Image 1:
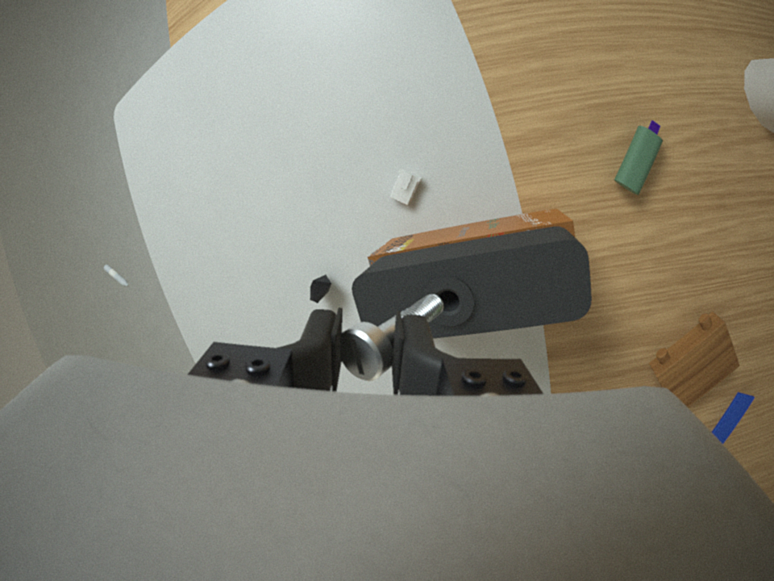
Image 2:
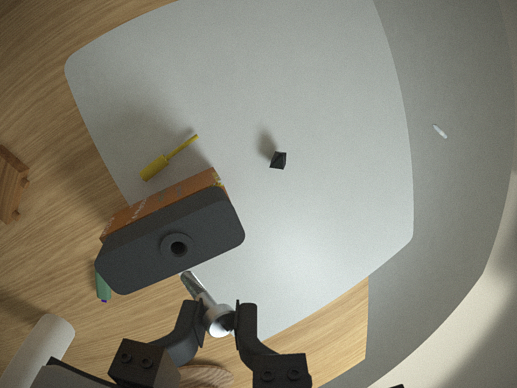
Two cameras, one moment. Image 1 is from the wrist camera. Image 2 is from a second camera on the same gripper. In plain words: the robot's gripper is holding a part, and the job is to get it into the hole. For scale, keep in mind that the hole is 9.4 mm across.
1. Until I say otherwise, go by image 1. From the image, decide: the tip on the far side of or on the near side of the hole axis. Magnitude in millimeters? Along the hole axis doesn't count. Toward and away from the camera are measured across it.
6 mm to the near side
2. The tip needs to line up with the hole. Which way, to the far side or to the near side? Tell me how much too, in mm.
6 mm to the far side
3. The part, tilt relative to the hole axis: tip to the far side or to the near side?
near side
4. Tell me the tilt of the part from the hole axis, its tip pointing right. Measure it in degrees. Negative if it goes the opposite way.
18
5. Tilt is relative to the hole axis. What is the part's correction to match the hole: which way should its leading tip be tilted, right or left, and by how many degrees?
Left, 18 degrees
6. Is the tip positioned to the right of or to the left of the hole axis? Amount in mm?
5 mm left
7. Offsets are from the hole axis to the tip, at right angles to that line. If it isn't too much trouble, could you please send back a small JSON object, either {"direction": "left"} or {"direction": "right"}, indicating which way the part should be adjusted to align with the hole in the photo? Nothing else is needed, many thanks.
{"direction": "right"}
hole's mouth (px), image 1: [447, 302]
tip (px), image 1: [433, 304]
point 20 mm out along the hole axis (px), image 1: [440, 323]
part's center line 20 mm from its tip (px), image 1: [402, 326]
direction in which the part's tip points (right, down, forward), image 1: [0.58, -0.30, 0.75]
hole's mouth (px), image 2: [177, 249]
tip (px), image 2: [186, 276]
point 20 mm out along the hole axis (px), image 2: [178, 268]
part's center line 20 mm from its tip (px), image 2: [201, 297]
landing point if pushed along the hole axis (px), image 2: [184, 257]
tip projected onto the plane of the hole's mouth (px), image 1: [442, 286]
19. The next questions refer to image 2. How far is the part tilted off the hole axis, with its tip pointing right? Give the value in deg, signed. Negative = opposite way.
-18
